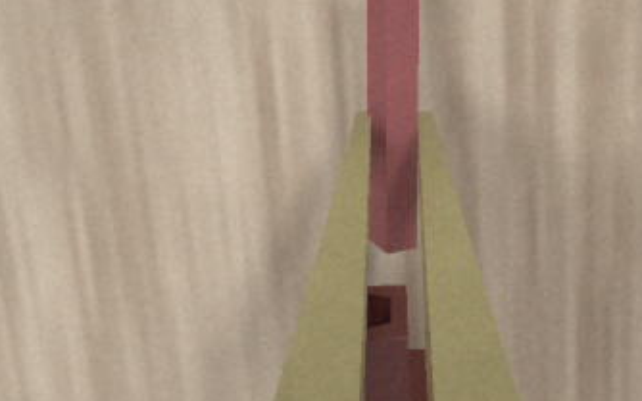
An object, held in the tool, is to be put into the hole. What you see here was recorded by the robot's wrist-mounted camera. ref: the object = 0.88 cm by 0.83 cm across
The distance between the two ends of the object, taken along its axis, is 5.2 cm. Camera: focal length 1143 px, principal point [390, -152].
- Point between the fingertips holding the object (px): [394, 121]
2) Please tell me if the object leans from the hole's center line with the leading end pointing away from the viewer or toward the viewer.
Toward
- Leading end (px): [395, 238]
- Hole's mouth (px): [366, 310]
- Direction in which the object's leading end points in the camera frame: [0.00, 0.96, 0.27]
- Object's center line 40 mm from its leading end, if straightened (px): [389, 27]
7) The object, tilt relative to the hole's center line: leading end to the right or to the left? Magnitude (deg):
Left, 1°
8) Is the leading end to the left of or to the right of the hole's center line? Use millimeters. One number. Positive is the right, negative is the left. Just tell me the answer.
5
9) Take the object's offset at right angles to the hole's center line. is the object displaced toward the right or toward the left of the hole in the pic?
toward the right
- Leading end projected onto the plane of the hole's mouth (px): [396, 306]
